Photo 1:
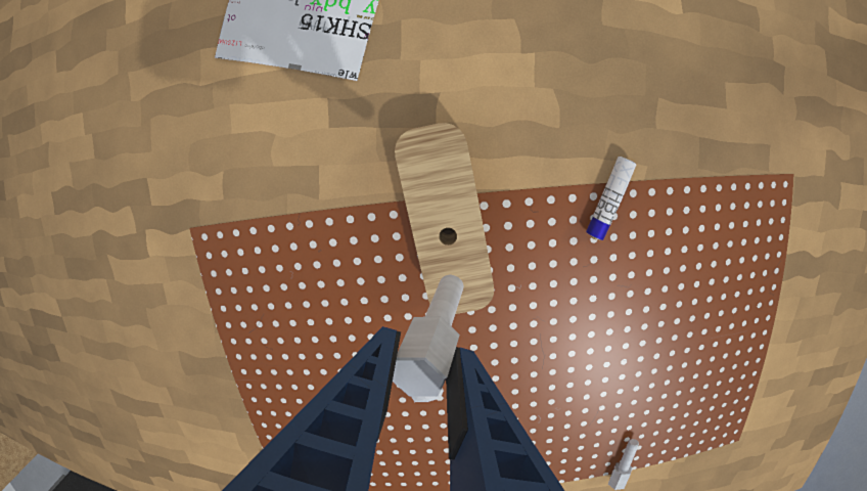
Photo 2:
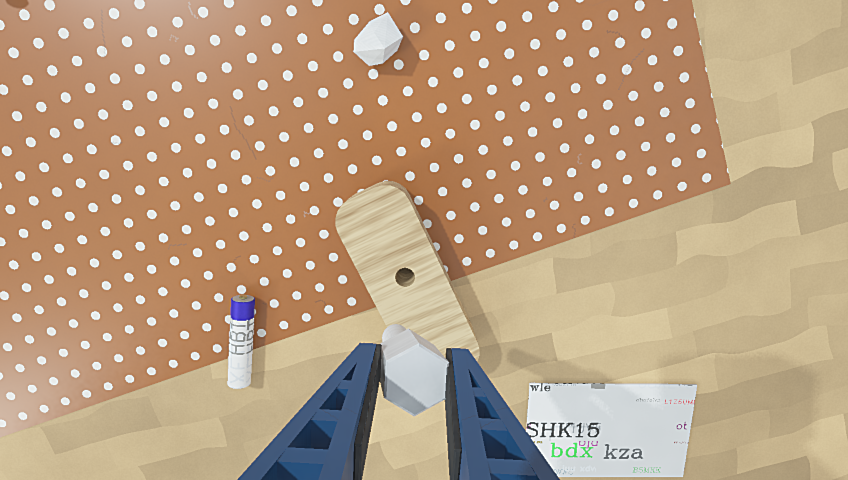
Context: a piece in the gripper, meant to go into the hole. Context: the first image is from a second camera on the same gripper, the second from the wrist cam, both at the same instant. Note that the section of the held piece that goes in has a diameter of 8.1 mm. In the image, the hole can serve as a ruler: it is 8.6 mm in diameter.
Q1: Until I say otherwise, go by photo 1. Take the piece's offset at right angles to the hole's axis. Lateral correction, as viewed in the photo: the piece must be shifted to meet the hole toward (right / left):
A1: Left

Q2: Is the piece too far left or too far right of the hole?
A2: right

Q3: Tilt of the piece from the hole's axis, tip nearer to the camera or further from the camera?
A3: Nearer

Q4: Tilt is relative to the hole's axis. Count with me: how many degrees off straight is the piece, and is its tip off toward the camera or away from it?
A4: 10.2 degrees, toward the camera.
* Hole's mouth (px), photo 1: [448, 236]
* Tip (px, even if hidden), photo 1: [451, 284]
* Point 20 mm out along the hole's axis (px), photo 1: [447, 249]
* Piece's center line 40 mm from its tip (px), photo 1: [421, 365]
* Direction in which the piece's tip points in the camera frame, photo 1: [0.23, -0.44, 0.87]
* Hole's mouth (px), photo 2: [405, 277]
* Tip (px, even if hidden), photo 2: [395, 337]
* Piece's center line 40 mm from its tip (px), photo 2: [413, 373]
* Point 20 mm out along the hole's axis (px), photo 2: [404, 292]
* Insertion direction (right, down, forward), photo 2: [-0.02, -0.21, 0.98]
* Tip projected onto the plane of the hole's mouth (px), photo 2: [400, 279]
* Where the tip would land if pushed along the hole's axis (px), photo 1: [452, 235]

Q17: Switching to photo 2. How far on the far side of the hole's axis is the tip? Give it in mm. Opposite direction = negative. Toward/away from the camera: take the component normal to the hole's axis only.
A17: 0.9

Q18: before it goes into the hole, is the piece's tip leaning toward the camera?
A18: no

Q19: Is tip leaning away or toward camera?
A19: away
